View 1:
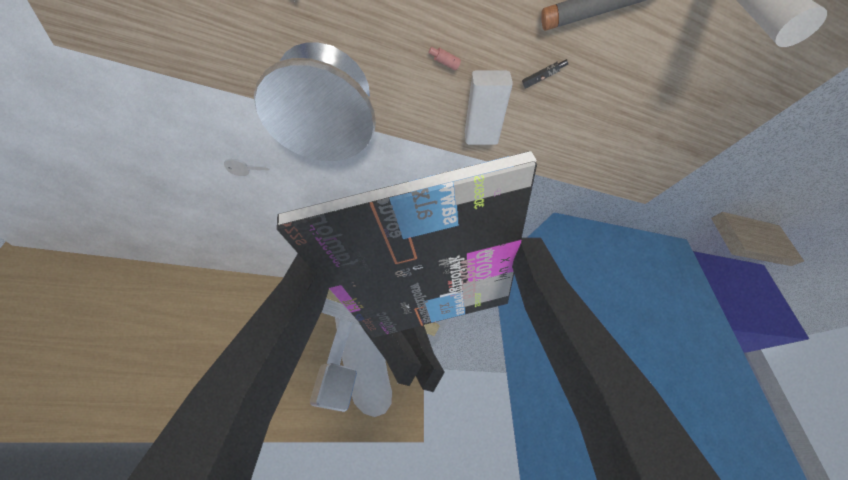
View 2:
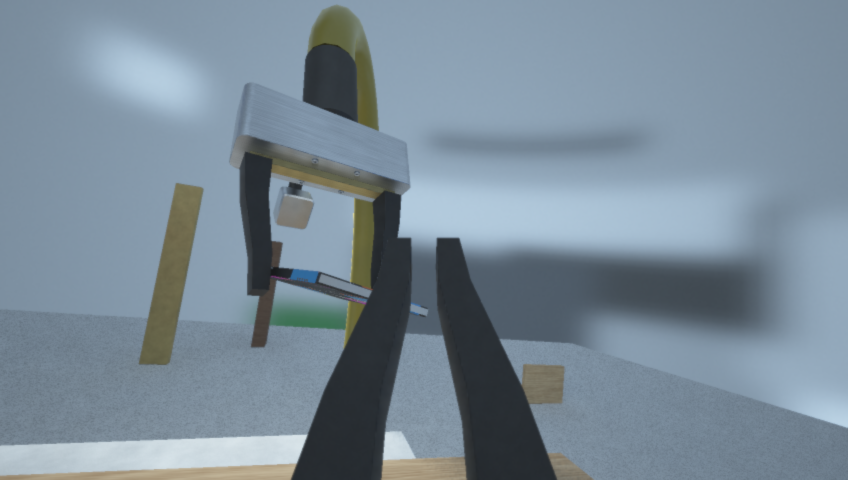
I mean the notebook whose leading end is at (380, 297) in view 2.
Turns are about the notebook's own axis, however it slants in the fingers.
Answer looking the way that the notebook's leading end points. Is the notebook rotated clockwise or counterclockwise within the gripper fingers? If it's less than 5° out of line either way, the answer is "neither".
Counterclockwise
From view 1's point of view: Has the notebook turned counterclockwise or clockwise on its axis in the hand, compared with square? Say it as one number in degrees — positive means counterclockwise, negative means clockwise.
+11.9
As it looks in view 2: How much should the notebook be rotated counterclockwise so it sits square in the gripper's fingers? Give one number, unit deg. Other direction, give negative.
+11.9
